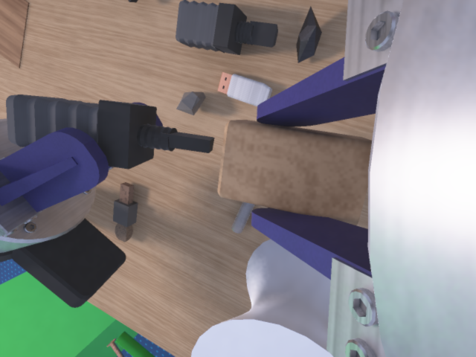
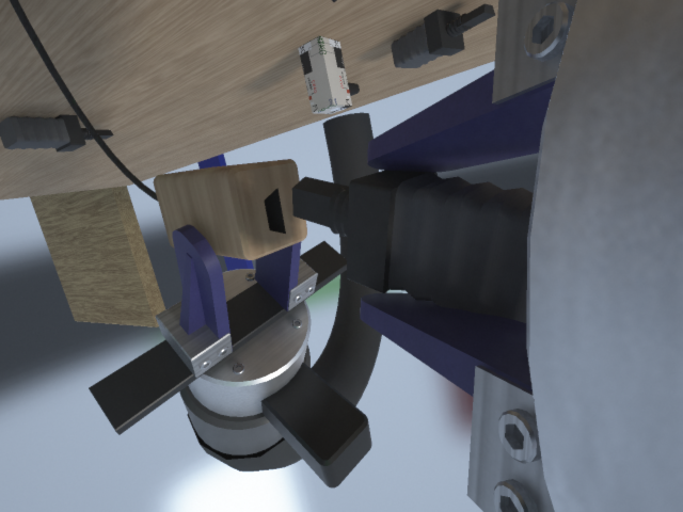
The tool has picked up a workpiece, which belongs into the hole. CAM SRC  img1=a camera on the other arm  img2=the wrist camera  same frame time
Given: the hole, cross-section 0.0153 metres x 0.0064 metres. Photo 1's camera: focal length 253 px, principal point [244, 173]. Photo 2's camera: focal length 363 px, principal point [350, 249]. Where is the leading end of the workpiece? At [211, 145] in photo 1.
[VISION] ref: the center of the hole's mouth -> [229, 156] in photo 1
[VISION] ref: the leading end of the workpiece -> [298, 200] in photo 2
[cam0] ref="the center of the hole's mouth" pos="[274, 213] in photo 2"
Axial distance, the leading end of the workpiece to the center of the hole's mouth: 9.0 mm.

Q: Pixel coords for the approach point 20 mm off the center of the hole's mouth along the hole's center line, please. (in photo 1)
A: [182, 148]
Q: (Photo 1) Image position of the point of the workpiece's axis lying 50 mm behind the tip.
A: [87, 127]
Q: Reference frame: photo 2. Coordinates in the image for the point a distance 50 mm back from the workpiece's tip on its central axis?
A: [456, 243]
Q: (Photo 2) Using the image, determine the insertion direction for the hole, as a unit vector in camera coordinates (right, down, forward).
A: [-0.79, -0.08, 0.61]
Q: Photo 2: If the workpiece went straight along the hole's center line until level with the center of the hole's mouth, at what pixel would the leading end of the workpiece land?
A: [278, 200]
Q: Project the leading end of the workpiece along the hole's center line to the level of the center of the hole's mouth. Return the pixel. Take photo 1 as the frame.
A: [233, 149]
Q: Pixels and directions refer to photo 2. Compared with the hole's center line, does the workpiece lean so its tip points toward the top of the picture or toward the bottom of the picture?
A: Up
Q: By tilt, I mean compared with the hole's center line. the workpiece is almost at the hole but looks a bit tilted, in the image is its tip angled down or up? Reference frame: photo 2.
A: its tip is angled up.
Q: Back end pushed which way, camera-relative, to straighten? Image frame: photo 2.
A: Toward the camera.
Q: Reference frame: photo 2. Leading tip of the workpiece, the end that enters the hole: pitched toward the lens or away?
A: Toward the lens
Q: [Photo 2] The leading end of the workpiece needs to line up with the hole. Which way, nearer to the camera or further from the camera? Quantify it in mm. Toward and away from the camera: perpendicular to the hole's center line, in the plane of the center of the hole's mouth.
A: Nearer, 1.8 mm
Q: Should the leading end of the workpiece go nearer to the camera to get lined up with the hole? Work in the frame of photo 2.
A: Yes
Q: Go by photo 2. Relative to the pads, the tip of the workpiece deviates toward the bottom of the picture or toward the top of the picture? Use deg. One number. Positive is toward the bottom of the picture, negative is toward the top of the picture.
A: -12
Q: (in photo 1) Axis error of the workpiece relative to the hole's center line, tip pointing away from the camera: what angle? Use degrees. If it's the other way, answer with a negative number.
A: 12
